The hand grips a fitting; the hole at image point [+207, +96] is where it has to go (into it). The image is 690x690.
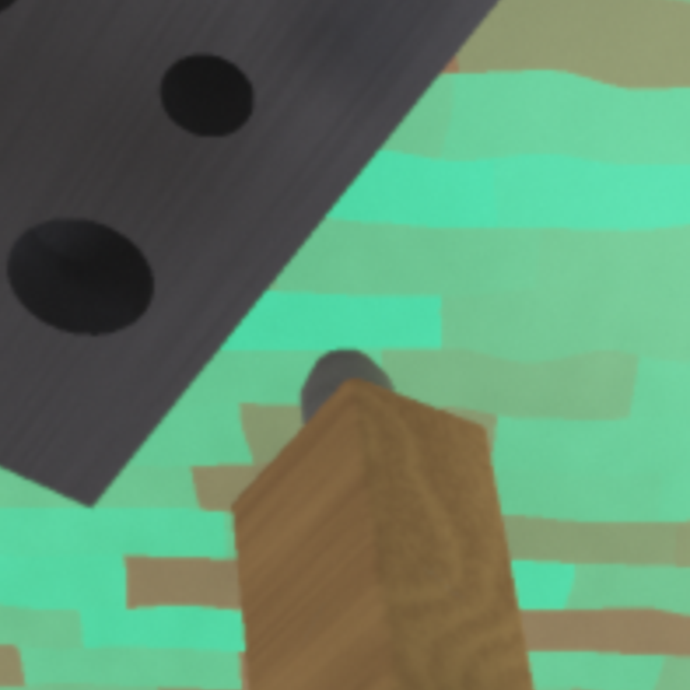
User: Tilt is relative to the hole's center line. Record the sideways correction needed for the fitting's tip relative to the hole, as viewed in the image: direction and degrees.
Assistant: Right, 8°
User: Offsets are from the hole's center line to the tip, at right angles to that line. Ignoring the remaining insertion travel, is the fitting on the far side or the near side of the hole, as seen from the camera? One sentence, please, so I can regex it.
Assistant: It is on the far side.
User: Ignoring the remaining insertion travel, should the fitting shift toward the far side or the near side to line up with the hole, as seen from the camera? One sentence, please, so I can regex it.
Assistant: It should shift toward the near side.
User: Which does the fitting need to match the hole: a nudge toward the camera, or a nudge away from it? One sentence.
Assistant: It needs a nudge toward the camera.
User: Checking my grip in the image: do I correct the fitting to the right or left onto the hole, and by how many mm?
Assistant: Left, 11.9 mm
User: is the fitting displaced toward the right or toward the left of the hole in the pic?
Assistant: toward the right
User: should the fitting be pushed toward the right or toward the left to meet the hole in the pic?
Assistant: toward the left
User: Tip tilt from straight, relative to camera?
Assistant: 6° toward the camera.
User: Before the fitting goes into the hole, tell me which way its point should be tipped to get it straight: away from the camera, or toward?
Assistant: Away
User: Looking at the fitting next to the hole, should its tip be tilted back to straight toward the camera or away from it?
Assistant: Its tip should be tilted back away from the camera.
